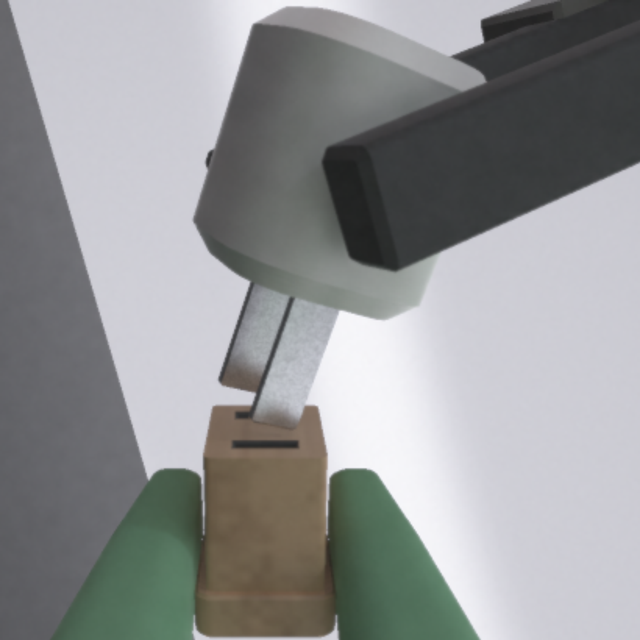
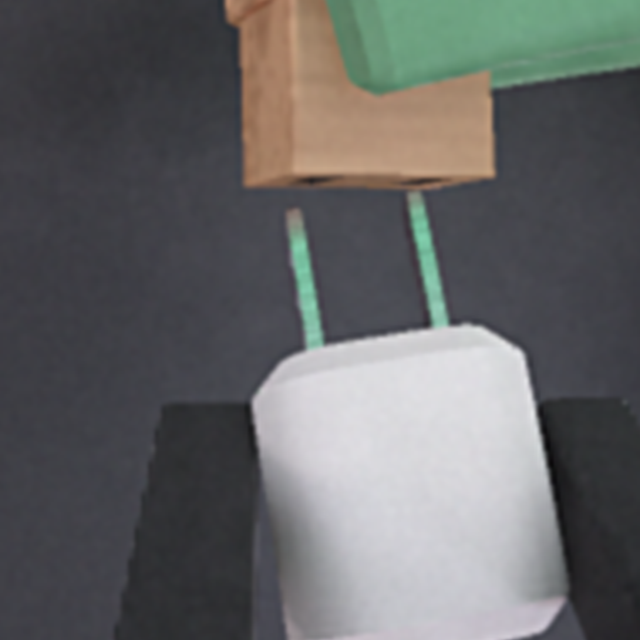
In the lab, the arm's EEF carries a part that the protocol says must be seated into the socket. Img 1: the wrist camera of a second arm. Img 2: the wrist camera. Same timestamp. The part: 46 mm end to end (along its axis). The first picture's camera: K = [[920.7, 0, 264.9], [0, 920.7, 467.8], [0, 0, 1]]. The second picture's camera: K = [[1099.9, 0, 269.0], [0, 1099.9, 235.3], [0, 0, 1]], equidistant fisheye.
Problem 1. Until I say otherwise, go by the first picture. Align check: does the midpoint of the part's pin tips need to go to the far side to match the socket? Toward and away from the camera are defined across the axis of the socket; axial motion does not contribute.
No

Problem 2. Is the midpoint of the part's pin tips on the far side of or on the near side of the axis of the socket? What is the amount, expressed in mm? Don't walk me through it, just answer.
Far side, 1 mm

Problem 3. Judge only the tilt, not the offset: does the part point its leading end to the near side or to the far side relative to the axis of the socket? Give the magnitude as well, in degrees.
Far side, 0.5 degrees

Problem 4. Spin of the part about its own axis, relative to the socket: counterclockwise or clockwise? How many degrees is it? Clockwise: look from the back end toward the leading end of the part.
Counterclockwise, 21.4 degrees

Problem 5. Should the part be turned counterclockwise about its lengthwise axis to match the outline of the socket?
No

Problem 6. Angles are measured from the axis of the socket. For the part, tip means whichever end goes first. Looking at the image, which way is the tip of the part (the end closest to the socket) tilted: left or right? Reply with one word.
left

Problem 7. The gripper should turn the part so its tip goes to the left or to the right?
So the tip goes to the right.

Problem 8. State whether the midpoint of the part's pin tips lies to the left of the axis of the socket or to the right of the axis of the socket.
Left

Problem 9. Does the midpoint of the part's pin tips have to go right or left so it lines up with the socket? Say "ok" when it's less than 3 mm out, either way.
ok
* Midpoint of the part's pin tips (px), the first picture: x=254, y=406
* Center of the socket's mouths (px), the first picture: x=265, y=429
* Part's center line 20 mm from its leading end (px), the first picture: x=305, y=260
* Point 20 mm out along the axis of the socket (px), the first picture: x=265, y=275
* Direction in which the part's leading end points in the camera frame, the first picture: [-0.32, 0.89, 0.33]
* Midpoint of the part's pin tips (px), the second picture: x=351, y=208
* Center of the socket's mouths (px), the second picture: x=368, y=181
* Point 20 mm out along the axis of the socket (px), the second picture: x=373, y=370
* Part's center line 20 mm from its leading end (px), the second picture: x=385, y=390
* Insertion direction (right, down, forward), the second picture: [-0.03, -1.00, 0.04]
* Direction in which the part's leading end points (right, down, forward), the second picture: [-0.15, -0.93, 0.34]
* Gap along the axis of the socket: 3 mm
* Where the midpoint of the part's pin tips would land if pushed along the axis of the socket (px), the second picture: x=350, y=182
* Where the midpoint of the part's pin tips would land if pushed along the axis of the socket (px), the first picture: x=254, y=426

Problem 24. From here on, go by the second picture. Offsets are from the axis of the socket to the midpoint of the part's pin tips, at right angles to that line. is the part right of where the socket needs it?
no

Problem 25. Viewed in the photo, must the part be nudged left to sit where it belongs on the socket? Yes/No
No
